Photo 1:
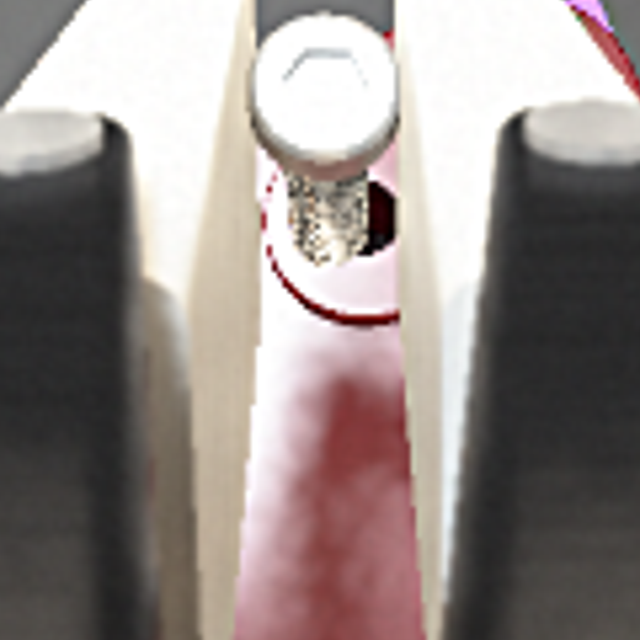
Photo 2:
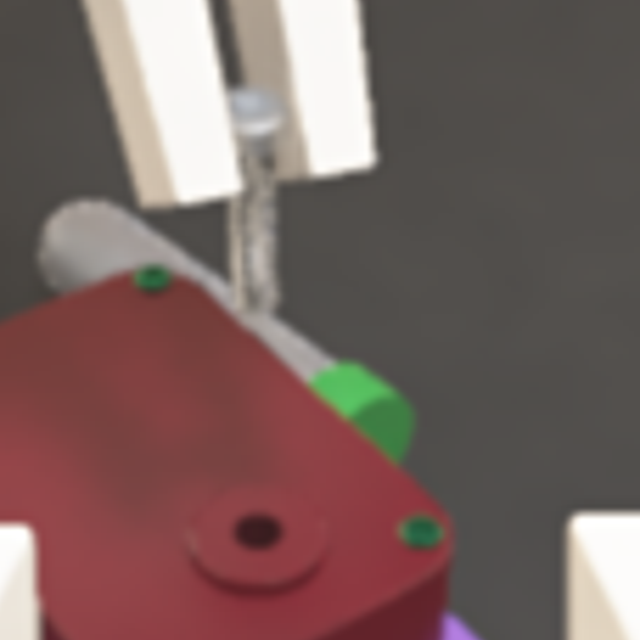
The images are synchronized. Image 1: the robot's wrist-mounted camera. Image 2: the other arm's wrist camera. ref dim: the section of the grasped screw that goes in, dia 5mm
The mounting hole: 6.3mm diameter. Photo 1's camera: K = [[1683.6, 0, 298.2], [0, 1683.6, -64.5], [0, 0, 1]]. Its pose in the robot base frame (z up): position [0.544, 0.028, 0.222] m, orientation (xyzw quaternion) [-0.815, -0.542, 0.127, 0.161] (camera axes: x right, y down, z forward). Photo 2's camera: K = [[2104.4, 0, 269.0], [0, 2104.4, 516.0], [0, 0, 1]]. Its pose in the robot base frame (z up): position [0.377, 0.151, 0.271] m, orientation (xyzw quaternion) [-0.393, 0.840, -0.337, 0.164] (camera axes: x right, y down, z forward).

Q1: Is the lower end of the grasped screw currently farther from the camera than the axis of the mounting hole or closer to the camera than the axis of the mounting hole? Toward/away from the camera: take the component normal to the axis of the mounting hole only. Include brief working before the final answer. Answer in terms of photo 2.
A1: Photo 2: tip at (255, 303), mounting hole at (257, 531)
Photo 1: tip at (327, 231), mounting hole at (363, 217)
Let g be the gap along the axis, d the offset away from photo 2's camera, and s the offset to the right in photo 2
s ≈ 0.2 mm
In photo 2 it looks 25.8 mm out along the axis: 0.69 g + 0.72 d = 25.8
In photo 1 it looks -0.9 mm out along the axis: 0.24 g - 0.94 d + 0.24 s = -0.9
Solving: g = 28.7 mm, d = 8.3 mm
Answer: Farther

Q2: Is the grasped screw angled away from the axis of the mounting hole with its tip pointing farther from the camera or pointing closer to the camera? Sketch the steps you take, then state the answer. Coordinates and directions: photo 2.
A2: If it were straight, the grasped screw would be seen about 50° from end-on
It's seen about 48° from end-on
Its tail end leans 50 - 48 = 2° closer to the camera, so its tip points farther from the camera
Answer: Farther

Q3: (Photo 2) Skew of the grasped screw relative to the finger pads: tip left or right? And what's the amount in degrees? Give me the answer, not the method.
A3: 1° right

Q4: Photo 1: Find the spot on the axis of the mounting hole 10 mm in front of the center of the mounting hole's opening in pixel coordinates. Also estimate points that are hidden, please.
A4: (364, 184)

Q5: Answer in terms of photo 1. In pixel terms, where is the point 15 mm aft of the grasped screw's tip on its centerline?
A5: (326, 159)

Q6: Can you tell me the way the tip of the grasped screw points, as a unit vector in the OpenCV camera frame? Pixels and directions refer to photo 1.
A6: [0.02, 0.42, 0.91]

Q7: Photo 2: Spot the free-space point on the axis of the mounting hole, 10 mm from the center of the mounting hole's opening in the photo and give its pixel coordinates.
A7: (256, 472)

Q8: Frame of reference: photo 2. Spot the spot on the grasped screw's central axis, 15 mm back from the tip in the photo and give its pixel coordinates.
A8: (252, 199)

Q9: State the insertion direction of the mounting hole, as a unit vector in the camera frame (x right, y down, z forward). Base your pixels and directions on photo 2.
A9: [0.01, 0.69, 0.72]

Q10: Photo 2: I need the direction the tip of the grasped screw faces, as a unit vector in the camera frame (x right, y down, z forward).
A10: [0.01, 0.67, 0.74]

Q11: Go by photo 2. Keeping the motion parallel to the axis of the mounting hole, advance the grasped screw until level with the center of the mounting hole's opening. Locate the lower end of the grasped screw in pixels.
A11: (258, 482)

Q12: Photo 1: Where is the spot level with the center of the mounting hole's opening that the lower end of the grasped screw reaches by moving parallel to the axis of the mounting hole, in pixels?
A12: (333, 316)
